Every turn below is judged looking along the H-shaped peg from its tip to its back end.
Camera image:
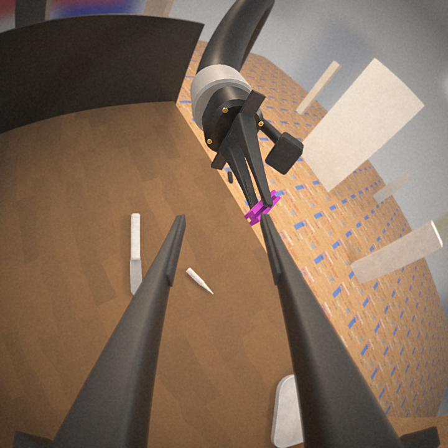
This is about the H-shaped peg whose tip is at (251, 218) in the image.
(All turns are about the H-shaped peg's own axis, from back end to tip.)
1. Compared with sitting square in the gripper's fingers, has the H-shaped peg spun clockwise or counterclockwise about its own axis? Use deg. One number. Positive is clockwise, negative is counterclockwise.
13.4

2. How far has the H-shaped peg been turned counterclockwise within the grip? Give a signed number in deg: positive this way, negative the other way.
-13.4
